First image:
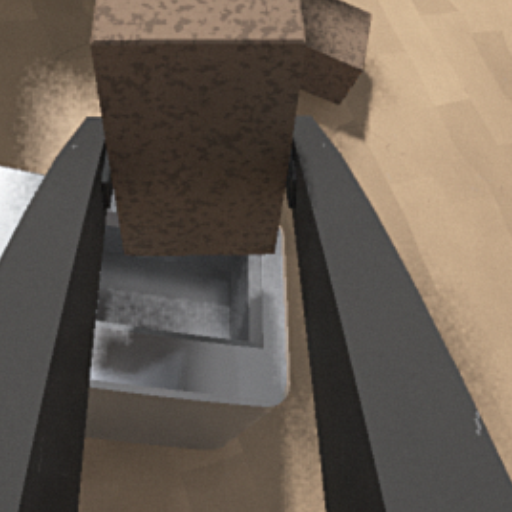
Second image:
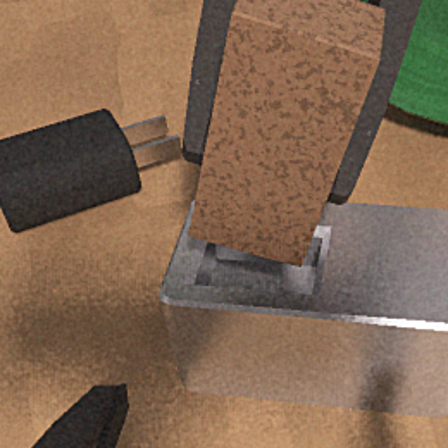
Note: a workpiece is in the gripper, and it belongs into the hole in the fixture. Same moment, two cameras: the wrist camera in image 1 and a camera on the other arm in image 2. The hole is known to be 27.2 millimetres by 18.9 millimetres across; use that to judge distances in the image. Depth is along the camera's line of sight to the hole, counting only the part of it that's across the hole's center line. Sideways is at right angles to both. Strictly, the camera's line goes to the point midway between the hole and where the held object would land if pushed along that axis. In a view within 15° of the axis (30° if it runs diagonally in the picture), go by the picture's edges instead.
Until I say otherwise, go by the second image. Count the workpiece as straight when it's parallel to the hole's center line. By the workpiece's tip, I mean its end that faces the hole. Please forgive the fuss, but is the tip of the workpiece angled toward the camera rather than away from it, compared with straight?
No

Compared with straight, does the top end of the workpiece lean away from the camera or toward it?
toward

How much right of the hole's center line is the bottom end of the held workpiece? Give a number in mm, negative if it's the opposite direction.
-1.2

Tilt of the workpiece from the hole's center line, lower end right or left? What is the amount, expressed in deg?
Left, 16°

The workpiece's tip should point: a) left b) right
b

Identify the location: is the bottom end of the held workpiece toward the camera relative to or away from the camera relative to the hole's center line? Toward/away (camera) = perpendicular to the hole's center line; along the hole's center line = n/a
Toward

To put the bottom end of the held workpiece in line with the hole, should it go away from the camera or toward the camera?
Away
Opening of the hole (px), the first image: (179, 278)
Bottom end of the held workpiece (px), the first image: (199, 214)
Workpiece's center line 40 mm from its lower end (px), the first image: (198, 50)
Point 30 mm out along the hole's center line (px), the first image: (233, 191)
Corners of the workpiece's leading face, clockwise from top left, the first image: (128, 175), (269, 174), (274, 255), (124, 256)
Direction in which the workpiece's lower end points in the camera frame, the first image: [0.00, 0.66, 0.75]
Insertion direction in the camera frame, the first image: [-0.29, 0.62, 0.73]
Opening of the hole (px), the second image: (259, 254)
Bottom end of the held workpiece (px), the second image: (251, 227)
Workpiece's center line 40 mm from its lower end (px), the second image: (297, 63)
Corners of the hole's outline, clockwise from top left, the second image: (211, 223), (322, 231), (311, 288), (192, 278)
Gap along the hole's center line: 13.2 mm
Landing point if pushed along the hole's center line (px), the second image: (255, 271)
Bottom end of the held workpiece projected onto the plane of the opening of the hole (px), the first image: (178, 250)

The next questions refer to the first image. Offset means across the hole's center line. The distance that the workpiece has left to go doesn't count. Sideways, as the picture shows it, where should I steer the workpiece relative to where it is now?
Further right

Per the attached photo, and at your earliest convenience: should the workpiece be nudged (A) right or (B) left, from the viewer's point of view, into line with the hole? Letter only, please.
A
